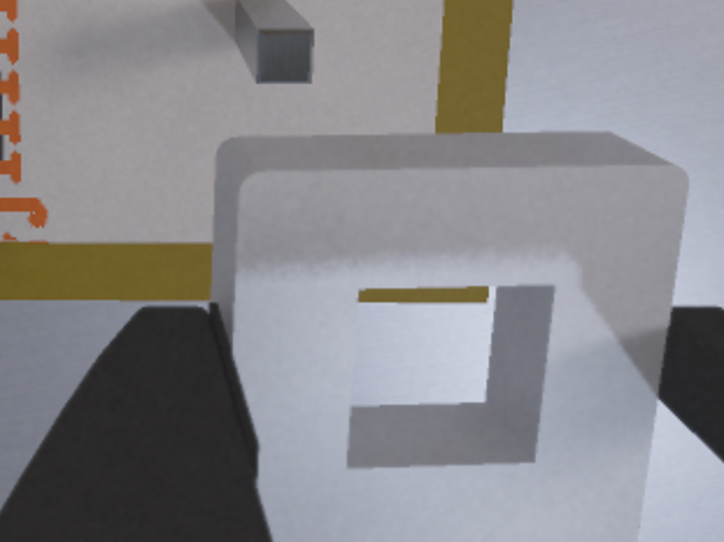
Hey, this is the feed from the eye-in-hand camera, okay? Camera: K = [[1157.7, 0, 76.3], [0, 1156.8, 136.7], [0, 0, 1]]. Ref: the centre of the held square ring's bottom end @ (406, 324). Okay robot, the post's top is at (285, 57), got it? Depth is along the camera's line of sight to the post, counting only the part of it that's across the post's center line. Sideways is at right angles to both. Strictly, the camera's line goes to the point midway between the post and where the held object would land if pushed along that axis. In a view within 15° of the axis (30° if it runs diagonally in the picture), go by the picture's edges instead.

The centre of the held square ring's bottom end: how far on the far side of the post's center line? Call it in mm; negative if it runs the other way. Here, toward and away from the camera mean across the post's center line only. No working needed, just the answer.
19.3
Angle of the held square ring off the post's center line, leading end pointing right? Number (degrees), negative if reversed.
-4.6
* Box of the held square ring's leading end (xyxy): [203, 129, 623, 505]
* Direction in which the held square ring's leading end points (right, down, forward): [-0.06, -0.26, 0.96]
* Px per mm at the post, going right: 7.6
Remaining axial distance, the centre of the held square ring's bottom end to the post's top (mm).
Can't tell exactly when looking along the axis: roughly 34 to 51 mm. A side view would settle it.
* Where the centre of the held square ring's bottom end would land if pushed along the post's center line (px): (330, 190)
